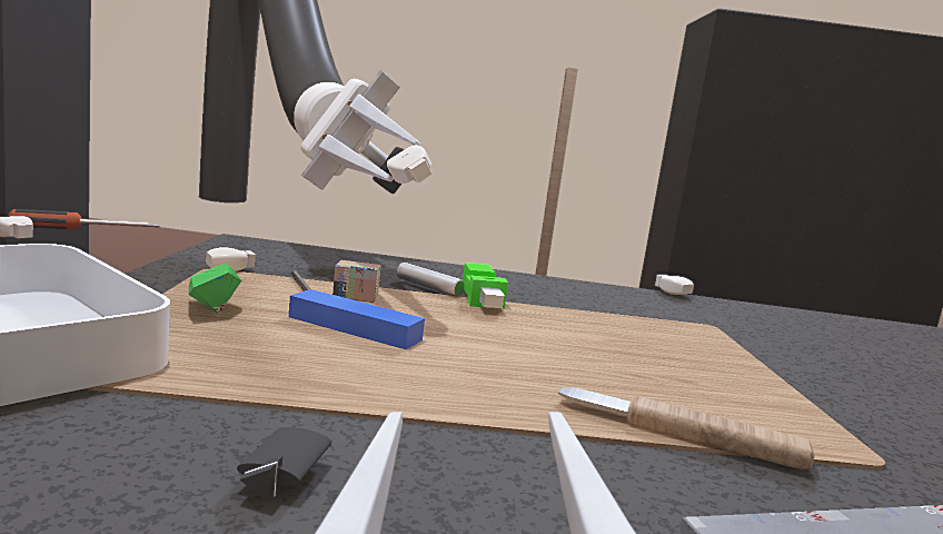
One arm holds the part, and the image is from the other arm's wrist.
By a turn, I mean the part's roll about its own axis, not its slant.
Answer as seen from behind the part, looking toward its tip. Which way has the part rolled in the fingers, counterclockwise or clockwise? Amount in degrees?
counterclockwise, 22°

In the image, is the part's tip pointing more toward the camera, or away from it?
toward

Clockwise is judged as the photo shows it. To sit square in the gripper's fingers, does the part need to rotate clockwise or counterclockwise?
counterclockwise

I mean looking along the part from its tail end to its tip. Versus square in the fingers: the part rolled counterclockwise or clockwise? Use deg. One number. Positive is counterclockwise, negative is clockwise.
22

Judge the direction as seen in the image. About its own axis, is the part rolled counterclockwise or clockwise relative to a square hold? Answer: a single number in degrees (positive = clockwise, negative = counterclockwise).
22
